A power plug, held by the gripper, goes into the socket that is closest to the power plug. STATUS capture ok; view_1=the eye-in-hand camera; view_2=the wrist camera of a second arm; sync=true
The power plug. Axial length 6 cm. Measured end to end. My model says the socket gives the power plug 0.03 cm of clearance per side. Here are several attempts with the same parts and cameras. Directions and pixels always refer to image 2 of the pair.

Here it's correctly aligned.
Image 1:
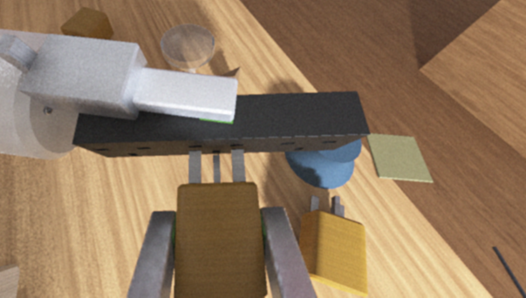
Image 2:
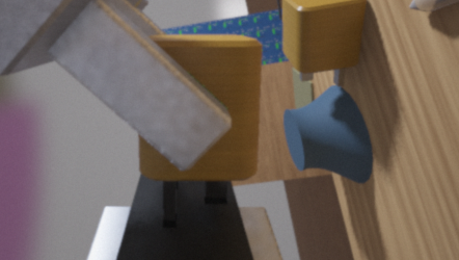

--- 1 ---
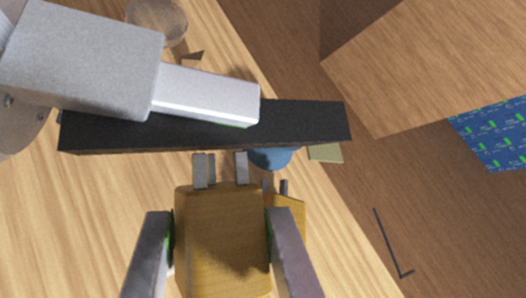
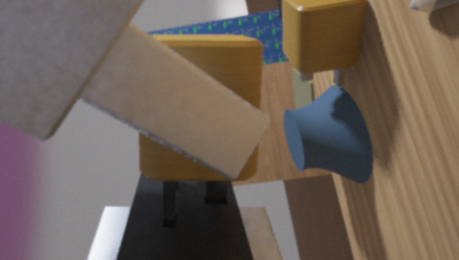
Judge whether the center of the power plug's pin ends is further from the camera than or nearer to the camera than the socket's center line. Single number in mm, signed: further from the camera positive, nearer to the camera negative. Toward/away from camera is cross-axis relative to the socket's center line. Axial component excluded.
0

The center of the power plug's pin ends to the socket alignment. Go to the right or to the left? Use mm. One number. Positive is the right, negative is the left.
0

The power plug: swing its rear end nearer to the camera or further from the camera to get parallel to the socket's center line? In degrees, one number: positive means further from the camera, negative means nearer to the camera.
0
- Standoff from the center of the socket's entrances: 2 mm

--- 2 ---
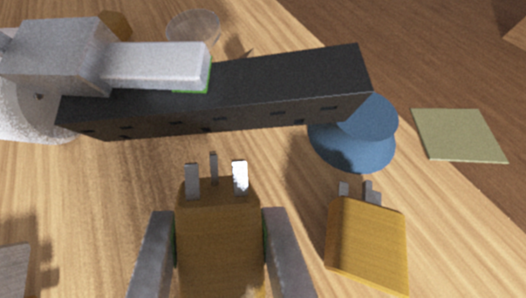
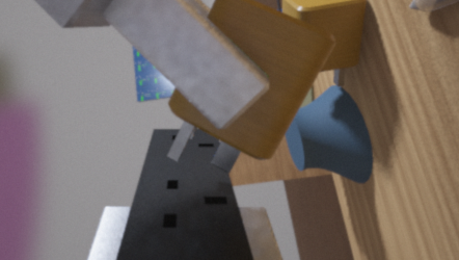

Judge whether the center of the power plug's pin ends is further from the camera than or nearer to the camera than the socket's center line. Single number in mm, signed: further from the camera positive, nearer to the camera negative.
5

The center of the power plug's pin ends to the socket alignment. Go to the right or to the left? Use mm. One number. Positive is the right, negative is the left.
-3

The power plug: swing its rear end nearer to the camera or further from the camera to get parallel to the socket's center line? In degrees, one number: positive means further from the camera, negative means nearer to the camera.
2
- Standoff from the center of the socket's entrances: 15 mm
